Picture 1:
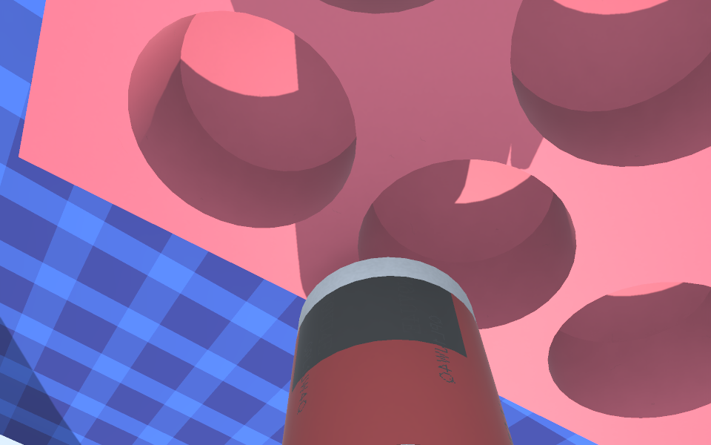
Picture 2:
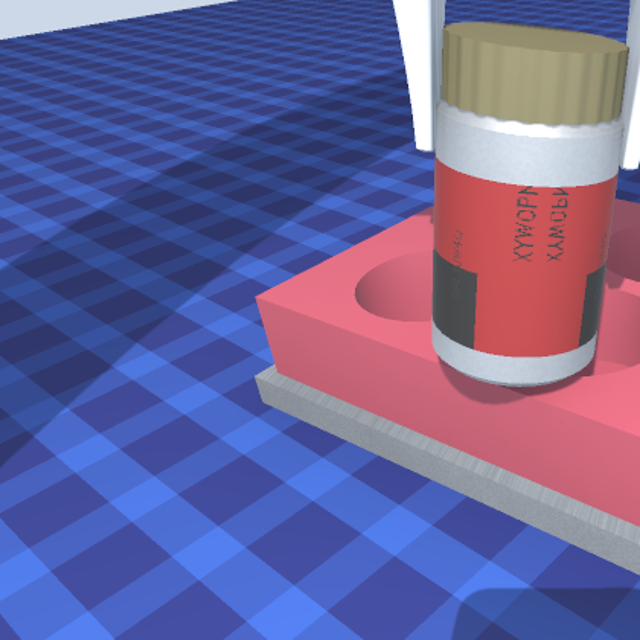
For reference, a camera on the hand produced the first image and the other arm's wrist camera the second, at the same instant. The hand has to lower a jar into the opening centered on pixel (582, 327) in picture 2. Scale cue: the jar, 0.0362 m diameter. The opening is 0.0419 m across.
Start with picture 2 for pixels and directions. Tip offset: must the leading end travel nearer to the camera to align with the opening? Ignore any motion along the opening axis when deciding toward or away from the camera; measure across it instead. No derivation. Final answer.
No
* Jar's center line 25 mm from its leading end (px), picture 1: (393, 421)
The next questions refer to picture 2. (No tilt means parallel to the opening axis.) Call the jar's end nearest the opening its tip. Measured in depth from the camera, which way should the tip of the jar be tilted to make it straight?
Away from the camera
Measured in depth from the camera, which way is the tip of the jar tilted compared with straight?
Toward the camera
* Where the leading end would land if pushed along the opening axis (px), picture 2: (515, 364)
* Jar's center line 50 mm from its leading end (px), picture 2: (530, 124)
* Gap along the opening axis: 4 mm
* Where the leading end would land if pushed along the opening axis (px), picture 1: (387, 308)
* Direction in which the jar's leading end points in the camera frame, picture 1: [0.00, -0.50, 0.87]
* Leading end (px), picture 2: (513, 348)
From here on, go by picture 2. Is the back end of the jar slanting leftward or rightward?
It slants rightward.
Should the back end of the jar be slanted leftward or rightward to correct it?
It should be slanted leftward.
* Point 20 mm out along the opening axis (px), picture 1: (467, 328)
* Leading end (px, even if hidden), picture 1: (385, 323)
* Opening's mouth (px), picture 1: (463, 254)
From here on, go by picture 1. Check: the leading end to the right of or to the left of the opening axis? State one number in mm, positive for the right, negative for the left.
-15
